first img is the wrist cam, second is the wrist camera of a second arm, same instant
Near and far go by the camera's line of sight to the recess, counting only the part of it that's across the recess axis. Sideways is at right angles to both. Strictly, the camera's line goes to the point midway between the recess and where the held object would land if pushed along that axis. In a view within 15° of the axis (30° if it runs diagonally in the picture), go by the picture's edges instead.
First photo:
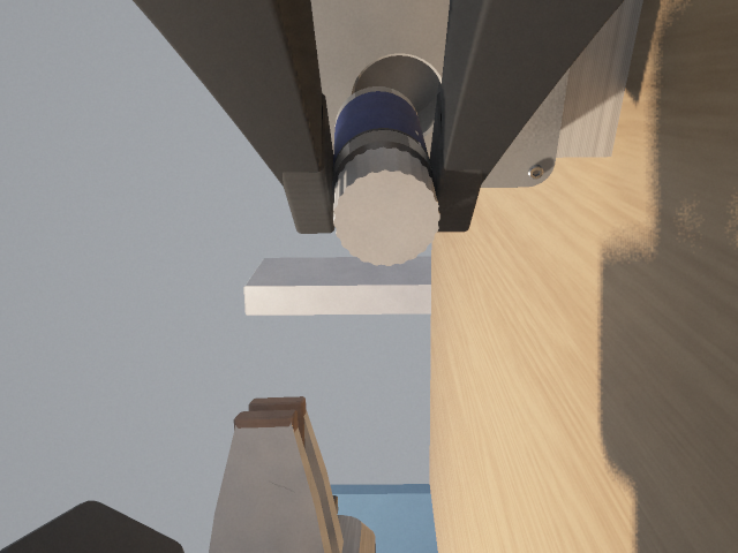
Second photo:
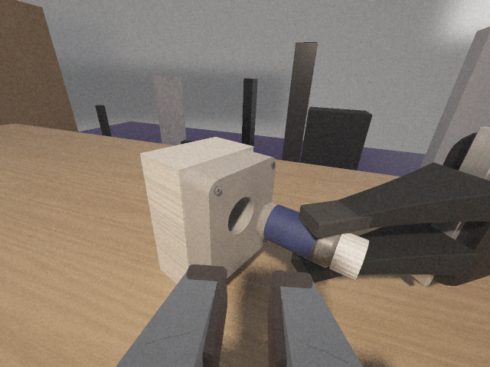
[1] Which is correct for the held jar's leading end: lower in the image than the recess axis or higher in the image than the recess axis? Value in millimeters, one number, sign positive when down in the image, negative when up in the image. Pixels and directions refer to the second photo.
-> -4.8

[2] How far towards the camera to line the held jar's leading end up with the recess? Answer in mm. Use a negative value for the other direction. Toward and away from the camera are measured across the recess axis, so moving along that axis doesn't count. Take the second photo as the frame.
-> -3.8

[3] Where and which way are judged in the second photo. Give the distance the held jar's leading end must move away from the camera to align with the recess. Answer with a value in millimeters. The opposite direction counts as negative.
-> 3.8

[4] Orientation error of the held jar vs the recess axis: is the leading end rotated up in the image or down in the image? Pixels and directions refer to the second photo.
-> down
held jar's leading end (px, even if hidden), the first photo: (377, 125)
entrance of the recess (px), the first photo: (398, 100)
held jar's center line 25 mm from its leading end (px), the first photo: (380, 161)
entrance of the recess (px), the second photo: (241, 215)
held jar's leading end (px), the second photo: (263, 217)
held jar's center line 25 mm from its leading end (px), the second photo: (302, 234)
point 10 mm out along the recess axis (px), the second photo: (253, 221)
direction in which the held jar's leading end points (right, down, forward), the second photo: [-0.83, -0.30, 0.47]
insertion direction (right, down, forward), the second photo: [-0.78, -0.30, 0.56]
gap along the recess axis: 16.7 mm
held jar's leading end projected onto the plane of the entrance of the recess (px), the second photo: (242, 207)
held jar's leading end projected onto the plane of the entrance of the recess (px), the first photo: (377, 100)
